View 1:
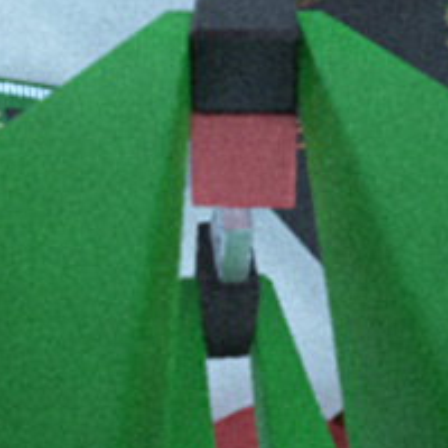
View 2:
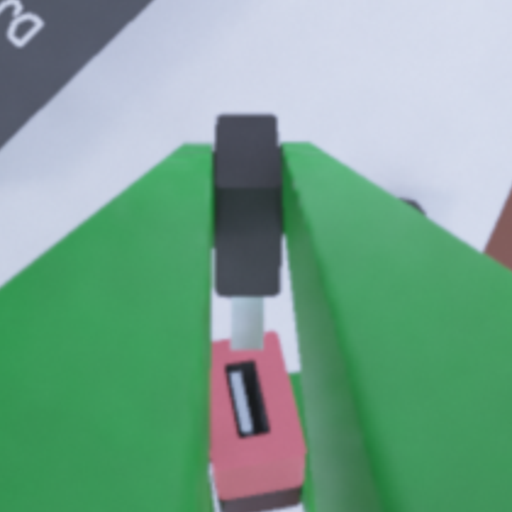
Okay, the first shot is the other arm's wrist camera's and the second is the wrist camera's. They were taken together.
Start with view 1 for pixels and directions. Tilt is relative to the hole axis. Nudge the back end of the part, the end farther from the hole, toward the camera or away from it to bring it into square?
Toward the camera
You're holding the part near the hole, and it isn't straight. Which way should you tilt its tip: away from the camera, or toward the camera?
away
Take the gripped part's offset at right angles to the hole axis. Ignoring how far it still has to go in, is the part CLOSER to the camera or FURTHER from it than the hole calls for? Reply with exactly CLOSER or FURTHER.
FURTHER
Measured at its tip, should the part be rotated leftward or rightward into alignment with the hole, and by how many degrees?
Leftward, 4°
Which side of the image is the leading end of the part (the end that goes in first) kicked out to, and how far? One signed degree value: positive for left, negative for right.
-4°
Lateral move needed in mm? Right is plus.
1.4 mm
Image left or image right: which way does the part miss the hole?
Image left
